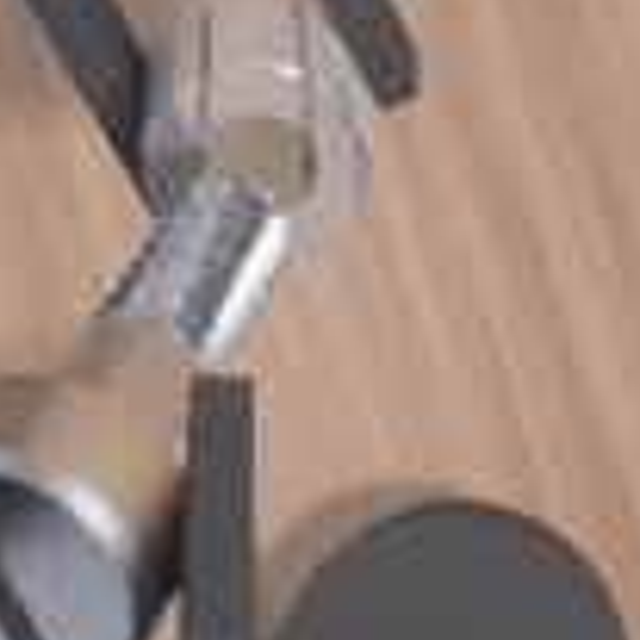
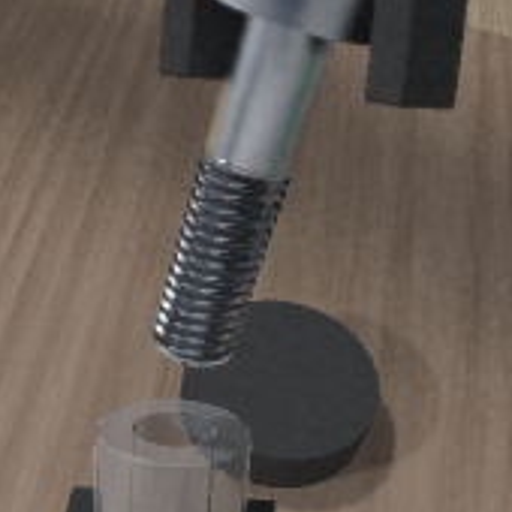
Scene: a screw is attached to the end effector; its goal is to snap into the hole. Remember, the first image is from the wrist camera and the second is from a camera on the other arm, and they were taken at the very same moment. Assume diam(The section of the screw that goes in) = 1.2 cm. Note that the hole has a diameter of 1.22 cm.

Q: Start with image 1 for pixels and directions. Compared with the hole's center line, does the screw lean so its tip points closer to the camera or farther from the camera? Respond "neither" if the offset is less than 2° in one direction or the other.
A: farther
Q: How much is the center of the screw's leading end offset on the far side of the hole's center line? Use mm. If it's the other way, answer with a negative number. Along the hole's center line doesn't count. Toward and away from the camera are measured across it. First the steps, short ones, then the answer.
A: Image 1: tip at (231, 229), hole at (256, 168)
Image 2: tip at (190, 345), hole at (174, 428)
Let g be the gap along the axis, d the offset away from image 1's camera, and s the offset to the right in image 1
s ≈ -2.6 mm
In image 1 it looks 5.7 mm out along the axis: 0.46 g + 0.89 d + 0.01 s = 5.7
In image 2 it looks 11.8 mm out along the axis: 0.91 g + 0.36 d + 0.21 s = 11.8
Solving: g = 13.9 mm, d = -0.7 mm
So: -0.7
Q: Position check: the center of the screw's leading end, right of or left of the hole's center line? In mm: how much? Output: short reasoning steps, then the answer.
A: Tip at (231, 229), hole at (256, 168)
Gap along the axis ≈ 13.9 mm
Pushed straight in, it lands at (230, 162)
Its miss has a component of 25.6 px left
Scale that way ≈ 9.98 px/mm
Offset = 25.6 / 9.98 = 2.6 mm
So: left, 2.6 mm
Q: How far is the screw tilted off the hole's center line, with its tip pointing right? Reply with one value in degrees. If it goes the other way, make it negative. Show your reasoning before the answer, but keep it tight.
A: Tip at (231, 229)
50 mm back along its center line: (48, 511)
If it were straight, that would be at (230, 555)
The difference has a component of 182.2 px left
At about 13.29 px/mm, that's 182.2 / 13.29 = 13.7 mm
Its rear end leans asin(13.7 / 50) = 16° that way, so its tip points right
So: 16
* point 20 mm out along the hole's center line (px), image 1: (259, 268)
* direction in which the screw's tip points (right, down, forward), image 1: [0.34, -0.53, 0.78]
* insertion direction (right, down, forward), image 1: [0.06, -0.60, 0.80]
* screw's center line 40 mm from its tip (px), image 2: (274, 78)
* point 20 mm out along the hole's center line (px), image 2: (179, 299)
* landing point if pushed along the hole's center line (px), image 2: (186, 435)
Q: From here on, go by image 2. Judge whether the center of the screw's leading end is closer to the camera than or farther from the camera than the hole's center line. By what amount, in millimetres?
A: closer, 1.9 mm
